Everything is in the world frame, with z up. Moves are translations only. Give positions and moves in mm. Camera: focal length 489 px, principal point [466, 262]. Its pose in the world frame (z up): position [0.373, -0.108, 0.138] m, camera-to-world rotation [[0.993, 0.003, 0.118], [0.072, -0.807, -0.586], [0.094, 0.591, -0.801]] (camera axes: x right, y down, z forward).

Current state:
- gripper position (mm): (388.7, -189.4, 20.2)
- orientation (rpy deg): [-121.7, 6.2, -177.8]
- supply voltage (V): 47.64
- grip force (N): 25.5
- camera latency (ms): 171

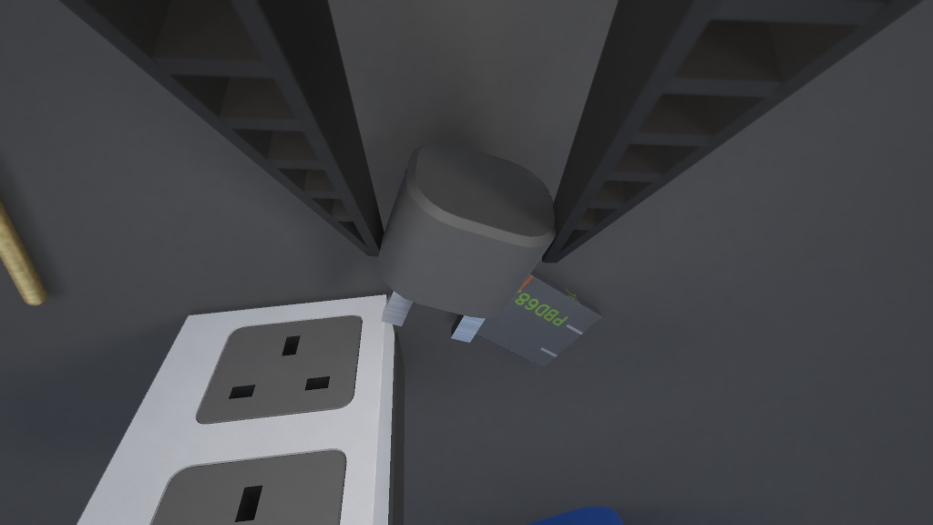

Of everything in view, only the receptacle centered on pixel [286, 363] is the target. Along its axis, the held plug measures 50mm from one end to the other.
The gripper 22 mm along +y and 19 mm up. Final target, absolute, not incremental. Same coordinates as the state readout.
(388.7, -167.4, 39.2)
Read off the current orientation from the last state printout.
[-121.7, 6.2, -177.8]
